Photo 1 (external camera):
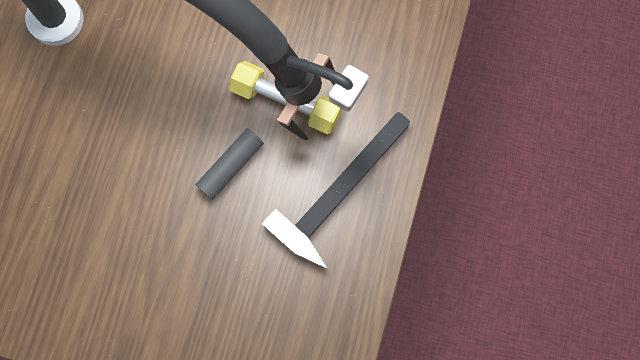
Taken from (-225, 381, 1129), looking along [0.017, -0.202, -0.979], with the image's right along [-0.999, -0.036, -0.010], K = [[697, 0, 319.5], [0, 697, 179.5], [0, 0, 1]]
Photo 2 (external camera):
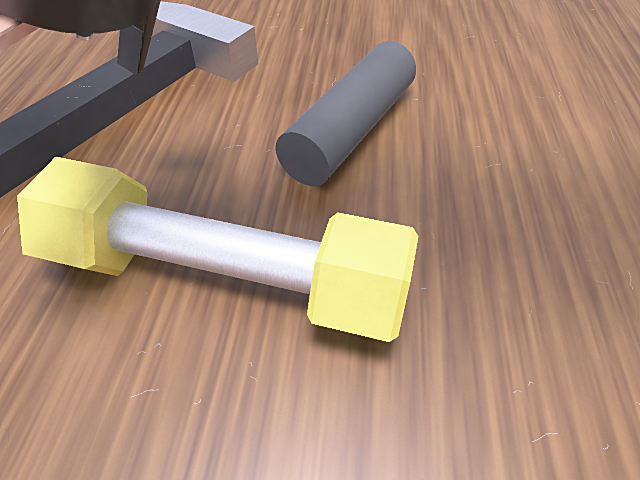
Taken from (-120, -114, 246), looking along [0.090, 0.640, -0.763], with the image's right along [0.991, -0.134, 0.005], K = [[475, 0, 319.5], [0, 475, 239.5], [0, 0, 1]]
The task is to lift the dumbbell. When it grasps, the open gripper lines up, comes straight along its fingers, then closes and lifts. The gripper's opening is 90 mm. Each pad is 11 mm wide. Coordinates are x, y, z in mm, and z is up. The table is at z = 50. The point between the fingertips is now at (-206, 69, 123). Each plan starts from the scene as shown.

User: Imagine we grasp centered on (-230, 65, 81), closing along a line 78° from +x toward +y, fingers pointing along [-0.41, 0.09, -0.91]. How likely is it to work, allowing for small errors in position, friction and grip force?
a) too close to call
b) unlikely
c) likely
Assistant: b

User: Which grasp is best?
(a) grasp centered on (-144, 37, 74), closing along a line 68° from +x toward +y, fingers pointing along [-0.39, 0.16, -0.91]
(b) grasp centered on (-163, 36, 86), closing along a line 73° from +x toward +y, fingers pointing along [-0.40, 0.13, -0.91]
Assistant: (a)

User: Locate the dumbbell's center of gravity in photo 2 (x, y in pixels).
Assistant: (218, 247)
